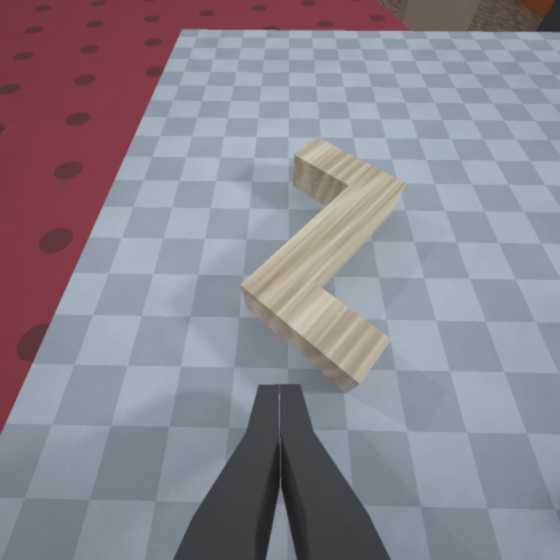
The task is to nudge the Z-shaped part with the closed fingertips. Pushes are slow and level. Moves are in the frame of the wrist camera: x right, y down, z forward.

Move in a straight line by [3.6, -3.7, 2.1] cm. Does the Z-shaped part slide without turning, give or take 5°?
No

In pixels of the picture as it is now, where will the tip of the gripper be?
[361, 301]

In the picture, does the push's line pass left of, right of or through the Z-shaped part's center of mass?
Right of it

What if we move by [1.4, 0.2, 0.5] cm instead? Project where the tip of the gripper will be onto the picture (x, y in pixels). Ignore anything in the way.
[317, 407]
